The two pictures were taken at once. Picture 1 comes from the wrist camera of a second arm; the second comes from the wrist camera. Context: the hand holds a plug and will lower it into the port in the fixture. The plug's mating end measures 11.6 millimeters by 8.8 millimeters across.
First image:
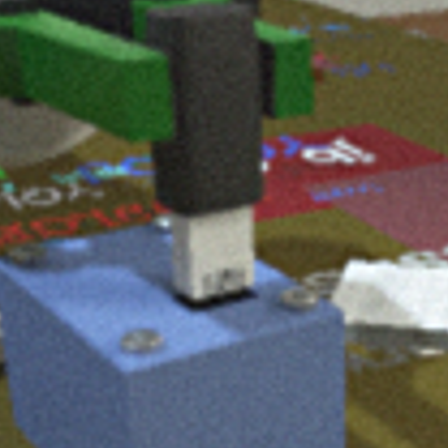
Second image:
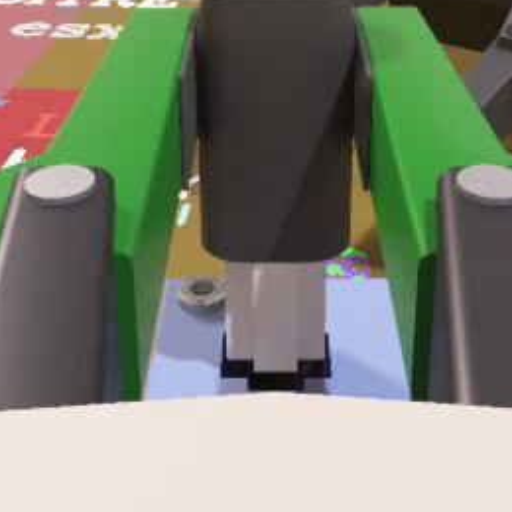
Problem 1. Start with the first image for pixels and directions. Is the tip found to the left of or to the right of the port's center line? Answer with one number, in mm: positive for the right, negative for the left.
-0.1

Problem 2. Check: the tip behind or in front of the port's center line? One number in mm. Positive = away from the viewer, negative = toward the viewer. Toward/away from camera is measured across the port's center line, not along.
0.2

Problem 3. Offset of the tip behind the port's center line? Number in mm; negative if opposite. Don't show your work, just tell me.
0.2

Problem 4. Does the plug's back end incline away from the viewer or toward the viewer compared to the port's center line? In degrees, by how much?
0°

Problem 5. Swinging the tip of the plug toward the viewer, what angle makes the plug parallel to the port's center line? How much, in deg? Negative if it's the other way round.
0
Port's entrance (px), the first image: (215, 297)
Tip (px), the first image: (214, 286)
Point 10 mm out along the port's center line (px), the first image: (212, 242)
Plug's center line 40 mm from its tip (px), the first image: (201, 46)
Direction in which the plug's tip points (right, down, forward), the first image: [-0.01, 0.89, 0.46]
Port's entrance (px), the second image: (275, 355)
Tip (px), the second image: (275, 342)
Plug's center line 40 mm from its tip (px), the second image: (275, 32)
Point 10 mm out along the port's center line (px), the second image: (275, 285)
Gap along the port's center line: 2.0 mm
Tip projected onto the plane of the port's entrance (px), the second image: (275, 356)
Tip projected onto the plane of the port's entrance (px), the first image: (215, 296)
